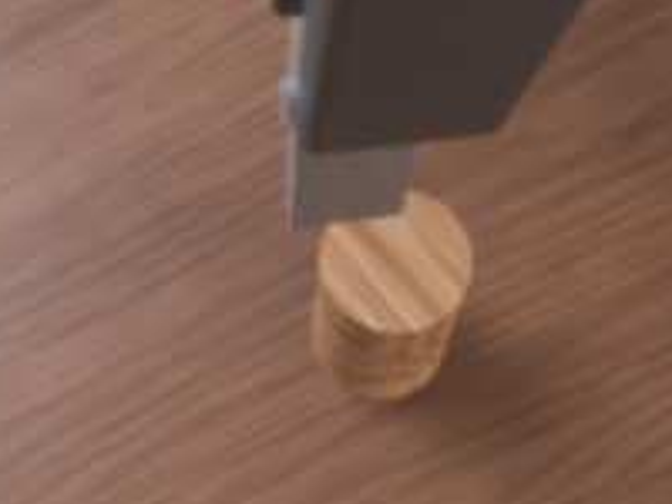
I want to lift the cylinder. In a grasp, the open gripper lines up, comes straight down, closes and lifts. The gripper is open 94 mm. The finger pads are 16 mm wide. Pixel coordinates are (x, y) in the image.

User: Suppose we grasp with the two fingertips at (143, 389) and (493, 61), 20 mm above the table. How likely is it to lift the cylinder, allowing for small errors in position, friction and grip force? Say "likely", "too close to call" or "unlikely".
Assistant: unlikely
